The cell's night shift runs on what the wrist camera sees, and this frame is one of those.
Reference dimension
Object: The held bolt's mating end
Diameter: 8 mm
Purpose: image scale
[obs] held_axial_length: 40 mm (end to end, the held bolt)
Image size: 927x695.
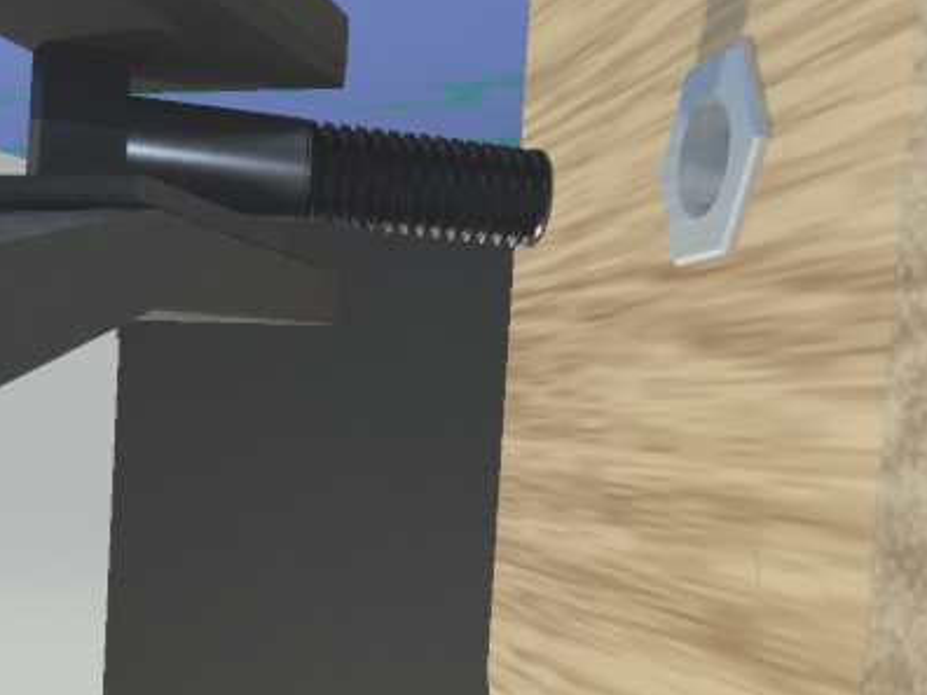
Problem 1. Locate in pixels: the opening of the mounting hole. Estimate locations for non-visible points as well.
(702,157)

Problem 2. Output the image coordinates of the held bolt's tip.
(537,199)

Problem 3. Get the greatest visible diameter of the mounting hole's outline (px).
125 px

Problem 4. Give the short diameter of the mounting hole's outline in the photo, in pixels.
48 px

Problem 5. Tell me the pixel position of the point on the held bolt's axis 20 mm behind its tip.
(291,169)

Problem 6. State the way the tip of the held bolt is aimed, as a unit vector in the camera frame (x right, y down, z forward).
[0.96, 0.05, 0.26]

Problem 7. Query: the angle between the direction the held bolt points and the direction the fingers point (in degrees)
57 degrees

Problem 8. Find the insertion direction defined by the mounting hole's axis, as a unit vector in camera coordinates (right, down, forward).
[0.97, 0.04, 0.24]

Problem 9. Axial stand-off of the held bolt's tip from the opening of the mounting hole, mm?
11.4 mm

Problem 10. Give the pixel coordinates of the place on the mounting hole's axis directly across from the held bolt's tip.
(564,142)

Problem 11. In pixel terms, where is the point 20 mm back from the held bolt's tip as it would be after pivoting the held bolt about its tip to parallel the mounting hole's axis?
(290,174)

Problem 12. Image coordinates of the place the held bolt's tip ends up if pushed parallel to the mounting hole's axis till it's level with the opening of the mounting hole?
(669,212)

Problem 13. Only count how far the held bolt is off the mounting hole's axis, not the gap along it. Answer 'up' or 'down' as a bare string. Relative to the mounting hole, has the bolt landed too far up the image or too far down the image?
down

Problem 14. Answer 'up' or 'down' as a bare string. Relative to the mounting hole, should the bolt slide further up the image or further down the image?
up

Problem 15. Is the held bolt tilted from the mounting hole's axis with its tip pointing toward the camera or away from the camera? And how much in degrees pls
Away, 1 degree

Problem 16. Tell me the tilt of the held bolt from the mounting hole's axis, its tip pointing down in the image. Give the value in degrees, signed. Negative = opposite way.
1

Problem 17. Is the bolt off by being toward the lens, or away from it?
Away from the lens, 5.0 mm.

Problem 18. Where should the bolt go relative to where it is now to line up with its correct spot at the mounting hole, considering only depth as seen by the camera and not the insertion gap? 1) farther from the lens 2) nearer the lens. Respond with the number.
2

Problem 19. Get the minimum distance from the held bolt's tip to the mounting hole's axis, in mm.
6.8 mm
